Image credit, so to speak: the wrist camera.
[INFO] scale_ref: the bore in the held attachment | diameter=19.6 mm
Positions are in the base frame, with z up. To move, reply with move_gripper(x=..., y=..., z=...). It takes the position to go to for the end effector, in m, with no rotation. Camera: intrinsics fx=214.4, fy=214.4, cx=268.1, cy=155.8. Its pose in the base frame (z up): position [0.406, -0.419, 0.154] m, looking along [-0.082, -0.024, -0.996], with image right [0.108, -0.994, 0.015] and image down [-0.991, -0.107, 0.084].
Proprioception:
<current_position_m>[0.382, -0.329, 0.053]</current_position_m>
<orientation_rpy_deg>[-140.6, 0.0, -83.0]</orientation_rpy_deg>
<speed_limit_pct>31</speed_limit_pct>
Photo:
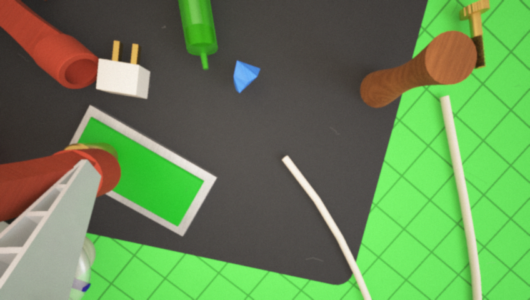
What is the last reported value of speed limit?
31%

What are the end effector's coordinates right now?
[0.382, -0.329, 0.053]
